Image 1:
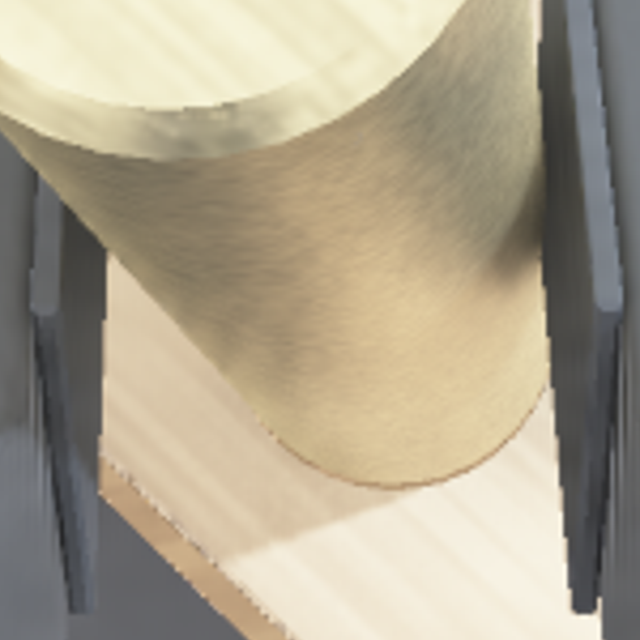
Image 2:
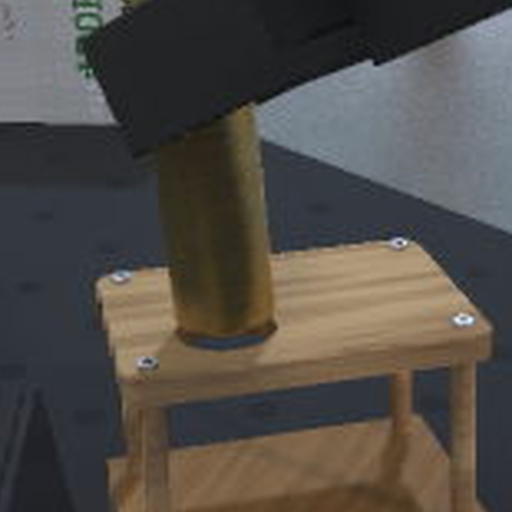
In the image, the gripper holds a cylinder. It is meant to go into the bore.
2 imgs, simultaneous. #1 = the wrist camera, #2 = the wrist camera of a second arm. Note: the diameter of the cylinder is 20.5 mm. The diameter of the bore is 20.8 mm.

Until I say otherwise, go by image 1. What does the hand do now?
Swing the cylinder's back end 4 degrees right, pivoting on its leading end. Then push it straight in.

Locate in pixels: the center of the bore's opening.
[390, 319]

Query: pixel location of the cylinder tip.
[390, 314]

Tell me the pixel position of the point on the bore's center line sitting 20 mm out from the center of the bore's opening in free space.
[396, 271]

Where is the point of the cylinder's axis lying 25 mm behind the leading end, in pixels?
[363, 250]

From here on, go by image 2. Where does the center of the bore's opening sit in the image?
[226, 329]

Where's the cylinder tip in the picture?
[225, 315]

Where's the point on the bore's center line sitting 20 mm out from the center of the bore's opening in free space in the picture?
[220, 237]

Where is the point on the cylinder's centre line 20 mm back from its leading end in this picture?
[215, 225]

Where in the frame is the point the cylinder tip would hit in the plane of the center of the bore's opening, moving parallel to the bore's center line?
[226, 329]

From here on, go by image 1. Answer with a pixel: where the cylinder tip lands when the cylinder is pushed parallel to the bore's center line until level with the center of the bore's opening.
[390, 320]

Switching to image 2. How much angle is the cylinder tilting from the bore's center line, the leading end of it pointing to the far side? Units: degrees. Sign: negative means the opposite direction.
3

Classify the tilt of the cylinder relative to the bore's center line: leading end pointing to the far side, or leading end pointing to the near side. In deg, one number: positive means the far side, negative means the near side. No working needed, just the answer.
3
